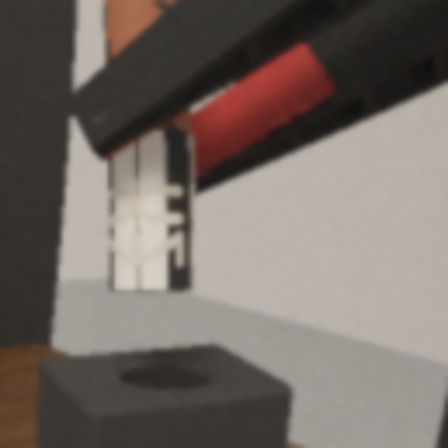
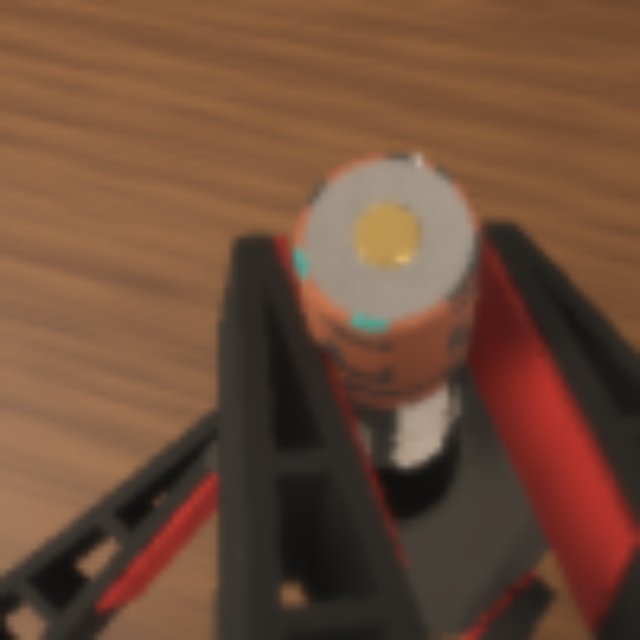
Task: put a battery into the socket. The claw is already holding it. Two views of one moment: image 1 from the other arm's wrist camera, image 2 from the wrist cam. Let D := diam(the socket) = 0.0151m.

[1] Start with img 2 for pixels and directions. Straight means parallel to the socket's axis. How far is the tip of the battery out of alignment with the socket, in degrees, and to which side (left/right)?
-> 9 degrees, left
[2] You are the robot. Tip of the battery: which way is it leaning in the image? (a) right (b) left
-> b
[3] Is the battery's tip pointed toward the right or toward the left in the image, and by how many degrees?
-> Toward the left, 9°
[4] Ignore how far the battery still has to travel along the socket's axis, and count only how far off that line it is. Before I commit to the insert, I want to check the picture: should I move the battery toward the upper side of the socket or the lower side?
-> Move it toward the lower side in the picture.
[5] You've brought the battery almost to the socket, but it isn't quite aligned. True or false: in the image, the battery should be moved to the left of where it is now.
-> True
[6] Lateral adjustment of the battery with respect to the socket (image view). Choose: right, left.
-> Left
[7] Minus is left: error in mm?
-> 2.3 mm
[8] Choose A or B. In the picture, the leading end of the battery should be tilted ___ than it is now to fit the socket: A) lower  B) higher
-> B
